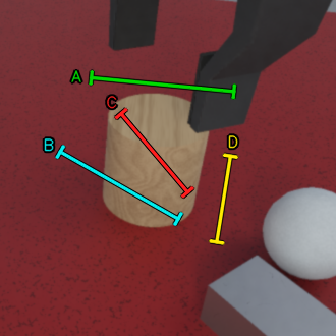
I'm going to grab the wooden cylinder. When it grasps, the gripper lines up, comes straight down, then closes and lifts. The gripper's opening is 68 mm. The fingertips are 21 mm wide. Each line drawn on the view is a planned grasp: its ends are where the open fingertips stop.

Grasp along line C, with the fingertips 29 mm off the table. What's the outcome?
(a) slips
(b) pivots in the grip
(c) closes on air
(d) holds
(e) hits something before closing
d
